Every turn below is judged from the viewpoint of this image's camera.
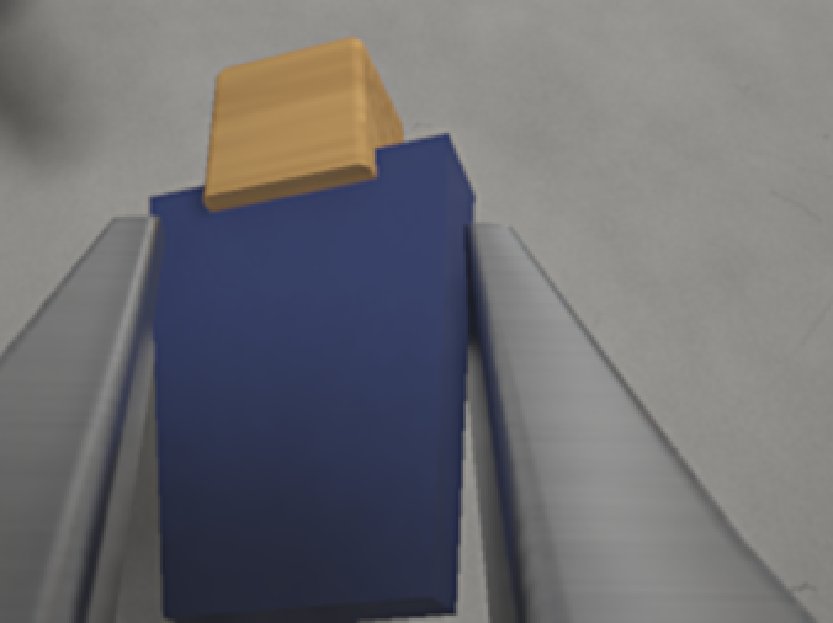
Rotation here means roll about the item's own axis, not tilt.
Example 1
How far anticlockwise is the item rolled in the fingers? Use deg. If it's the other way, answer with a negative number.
21
